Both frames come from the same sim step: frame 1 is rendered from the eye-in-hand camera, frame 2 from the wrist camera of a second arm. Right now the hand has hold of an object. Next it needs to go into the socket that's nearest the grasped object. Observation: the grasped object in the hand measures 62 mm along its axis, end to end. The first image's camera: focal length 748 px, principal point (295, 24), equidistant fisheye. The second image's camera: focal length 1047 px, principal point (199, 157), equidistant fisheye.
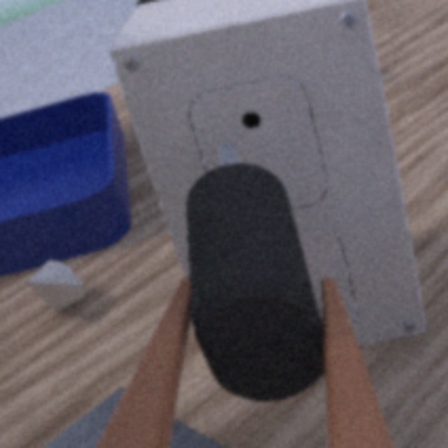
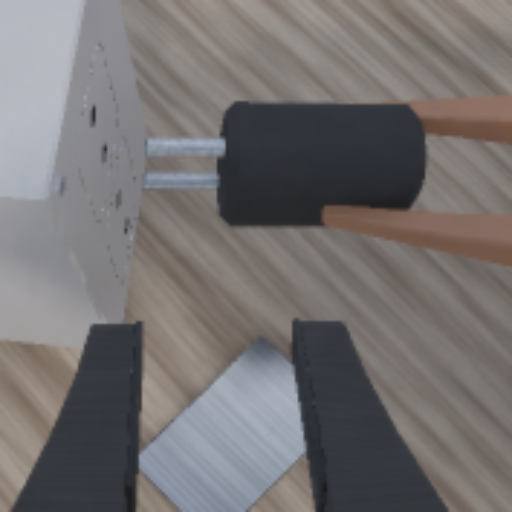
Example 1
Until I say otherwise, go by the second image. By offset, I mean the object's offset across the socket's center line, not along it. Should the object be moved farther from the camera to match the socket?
Yes
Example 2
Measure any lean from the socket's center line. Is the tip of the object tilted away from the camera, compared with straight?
No
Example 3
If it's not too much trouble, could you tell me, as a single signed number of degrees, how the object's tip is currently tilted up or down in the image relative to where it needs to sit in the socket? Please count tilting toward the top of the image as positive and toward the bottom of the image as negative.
-4°
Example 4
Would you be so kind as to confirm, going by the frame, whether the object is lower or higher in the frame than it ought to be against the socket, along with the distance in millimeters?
Lower, 5.8 mm
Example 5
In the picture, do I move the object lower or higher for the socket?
Move it higher in the picture.
